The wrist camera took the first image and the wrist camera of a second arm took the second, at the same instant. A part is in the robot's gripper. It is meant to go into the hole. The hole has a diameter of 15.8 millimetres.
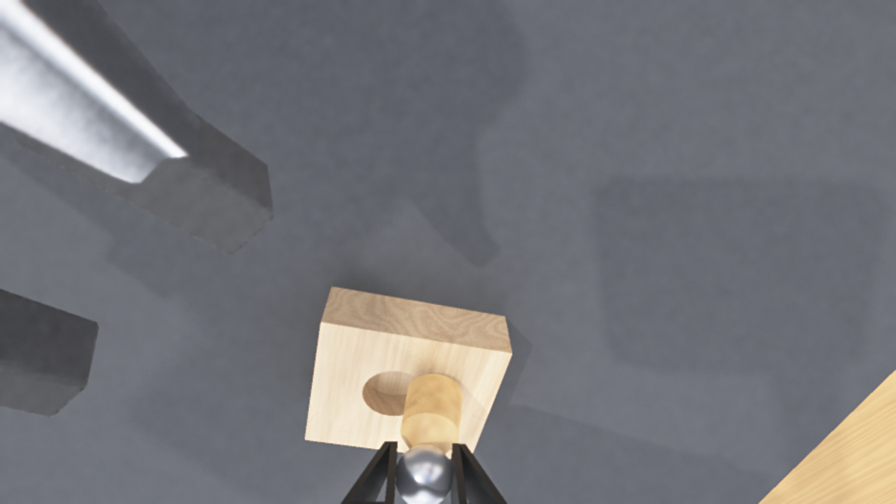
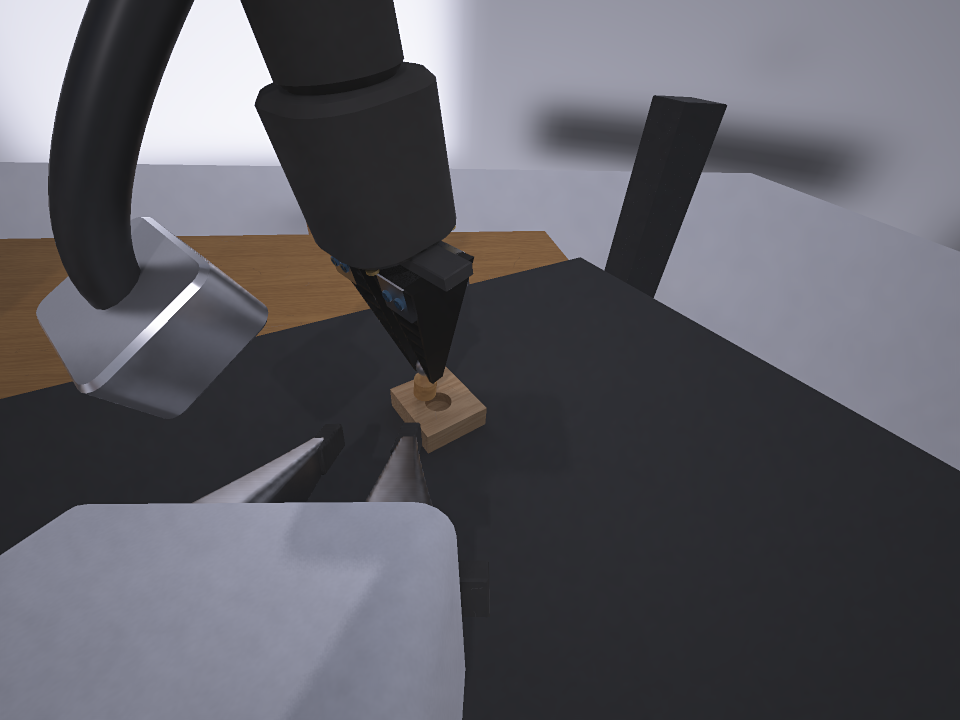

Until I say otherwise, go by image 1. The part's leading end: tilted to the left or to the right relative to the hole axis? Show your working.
Leading end at (435, 392)
20 mm back along its center line: (425, 463)
If it were straight, that would be at (435, 463)
The difference has a component of 10.0 px to the left
At about 4.71 px/mm, that's 10.0 / 4.71 = 2.1 mm
Its rear end leans asin(2.1 / 20) = 6° that way, so its leading end points to the right
=> Right
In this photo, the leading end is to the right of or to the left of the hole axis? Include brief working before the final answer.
Leading end at (435, 392), hole at (393, 394)
Gap along the axis ≈ 0.8 mm
Pushed straight in, it lands at (435, 390)
Its miss has a component of 41.2 px to the right
Scale that way ≈ 4.04 px/mm
Offset = 41.2 / 4.04 = 10.2 mm
=> Right
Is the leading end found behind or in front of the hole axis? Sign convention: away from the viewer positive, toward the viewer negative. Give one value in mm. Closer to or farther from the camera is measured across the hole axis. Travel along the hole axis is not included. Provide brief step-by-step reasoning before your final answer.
Image 1: leading end at (435, 392), hole at (393, 394)
Image 2: leading end at (424, 393), hole at (438, 401)
Let g be the gap along the axis, d the offset away from image 1's camera, and s the offset to the right in image 1
s ≈ 10.2 mm
In image 1 it looks -1.0 mm out along the axis: 0.73 g + 0.68 d - 0.04 s = -1.0
In image 2 it looks -8.0 mm across the axis (right is positive): 0.76 d - 0.65 s = -8.0
Solving: g = 0.9 mm, d = -1.8 mm
=> -1.8
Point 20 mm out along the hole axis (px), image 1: (387, 464)
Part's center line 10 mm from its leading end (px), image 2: (425, 381)
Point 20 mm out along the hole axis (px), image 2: (438, 376)
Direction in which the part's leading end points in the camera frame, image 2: [-0.14, 0.72, 0.68]
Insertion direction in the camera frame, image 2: [-0.06, 0.78, 0.63]
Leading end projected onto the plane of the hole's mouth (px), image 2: (424, 394)
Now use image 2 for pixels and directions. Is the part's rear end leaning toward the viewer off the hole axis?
Yes
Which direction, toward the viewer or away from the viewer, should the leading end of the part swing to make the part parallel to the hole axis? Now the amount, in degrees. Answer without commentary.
5 deg toward
